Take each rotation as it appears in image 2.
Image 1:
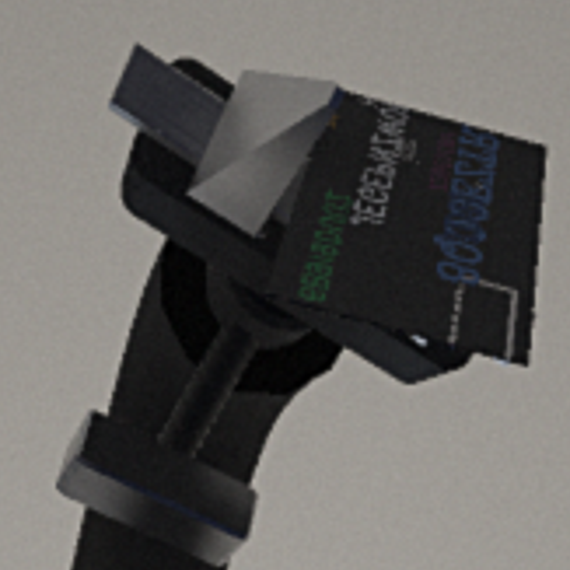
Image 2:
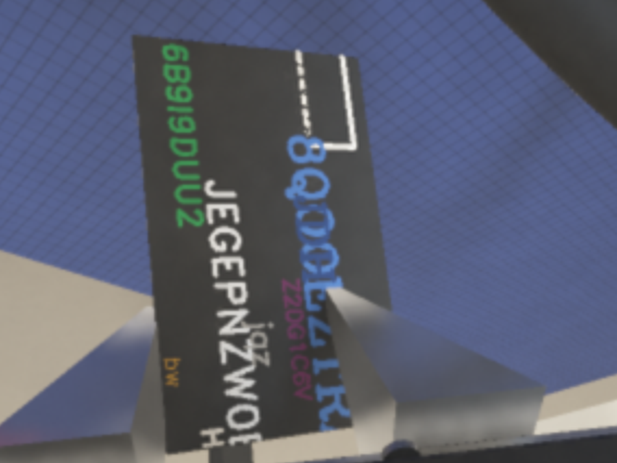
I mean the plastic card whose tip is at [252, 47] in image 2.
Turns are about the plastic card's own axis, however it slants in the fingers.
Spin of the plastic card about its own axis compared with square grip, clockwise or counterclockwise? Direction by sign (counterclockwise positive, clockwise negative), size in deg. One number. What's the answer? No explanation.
-18
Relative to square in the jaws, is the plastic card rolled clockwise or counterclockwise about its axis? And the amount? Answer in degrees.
18 deg clockwise
